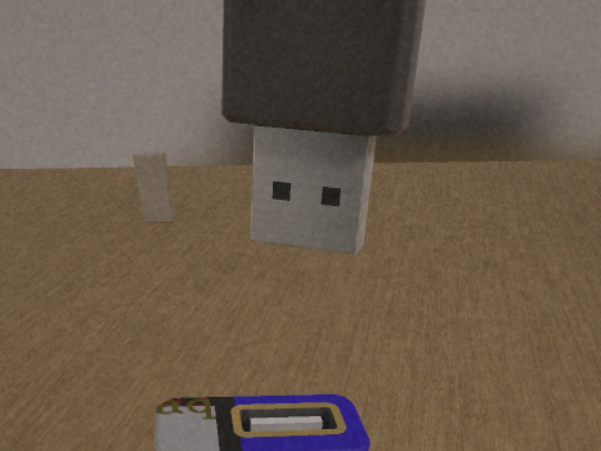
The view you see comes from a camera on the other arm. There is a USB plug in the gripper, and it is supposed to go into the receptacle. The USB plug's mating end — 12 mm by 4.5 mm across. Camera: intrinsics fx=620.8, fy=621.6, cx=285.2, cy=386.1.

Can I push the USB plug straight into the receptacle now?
No. Swing the USB plug's rear end 6 degrees towards the camera, pivoting on its tip. Twist it 25 degrees counterclockwise, as seen from its rear end. Then push it straight in.

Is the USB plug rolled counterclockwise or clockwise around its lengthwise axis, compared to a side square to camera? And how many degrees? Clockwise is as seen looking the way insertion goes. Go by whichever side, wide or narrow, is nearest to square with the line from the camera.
13 degrees clockwise

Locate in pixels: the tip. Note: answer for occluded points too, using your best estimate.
(306, 244)

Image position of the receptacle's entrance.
(288, 419)

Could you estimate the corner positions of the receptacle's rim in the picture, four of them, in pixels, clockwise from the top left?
(239, 409), (330, 407), (338, 429), (242, 432)

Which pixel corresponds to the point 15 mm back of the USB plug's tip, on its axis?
(318, 94)

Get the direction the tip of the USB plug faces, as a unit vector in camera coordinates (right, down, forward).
[-0.07, 0.89, 0.44]

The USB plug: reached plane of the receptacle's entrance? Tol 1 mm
no

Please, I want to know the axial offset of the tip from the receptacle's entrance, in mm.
24

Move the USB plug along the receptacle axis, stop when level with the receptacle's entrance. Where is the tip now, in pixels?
(289, 419)
